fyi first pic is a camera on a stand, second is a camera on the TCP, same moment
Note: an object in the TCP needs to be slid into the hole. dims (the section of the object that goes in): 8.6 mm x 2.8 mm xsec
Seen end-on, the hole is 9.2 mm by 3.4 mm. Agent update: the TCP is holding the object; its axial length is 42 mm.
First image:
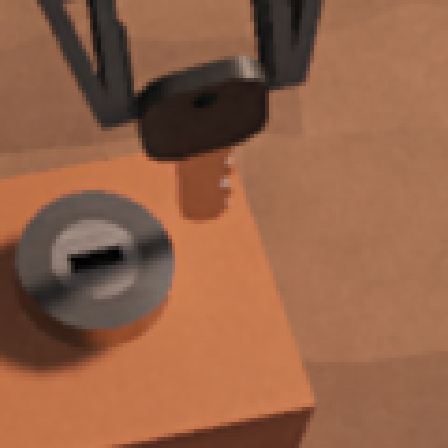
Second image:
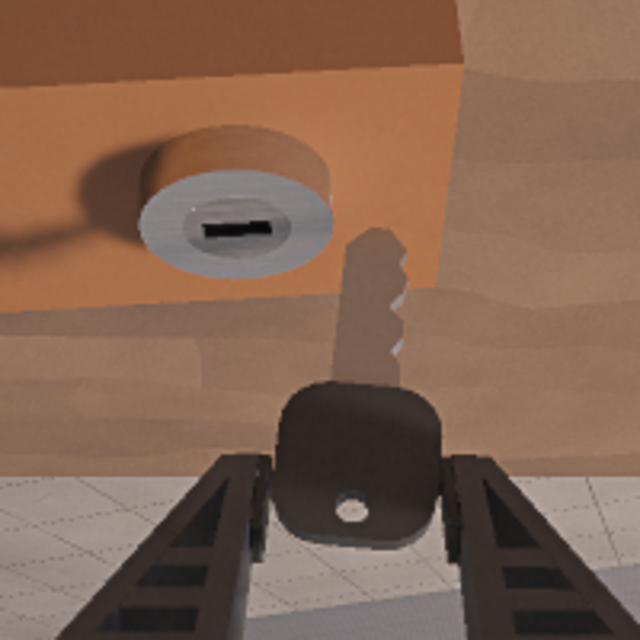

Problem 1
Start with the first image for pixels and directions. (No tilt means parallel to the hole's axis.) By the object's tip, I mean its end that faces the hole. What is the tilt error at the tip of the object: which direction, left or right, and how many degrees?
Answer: Right, 8°

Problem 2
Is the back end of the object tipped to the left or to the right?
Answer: left

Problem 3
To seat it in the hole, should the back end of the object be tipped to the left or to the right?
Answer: right

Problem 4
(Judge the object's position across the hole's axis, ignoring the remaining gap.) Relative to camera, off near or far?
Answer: Far

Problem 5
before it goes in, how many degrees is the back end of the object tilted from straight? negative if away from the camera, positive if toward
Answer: +4°

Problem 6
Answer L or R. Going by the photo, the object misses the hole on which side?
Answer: R

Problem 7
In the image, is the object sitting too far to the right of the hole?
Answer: Yes
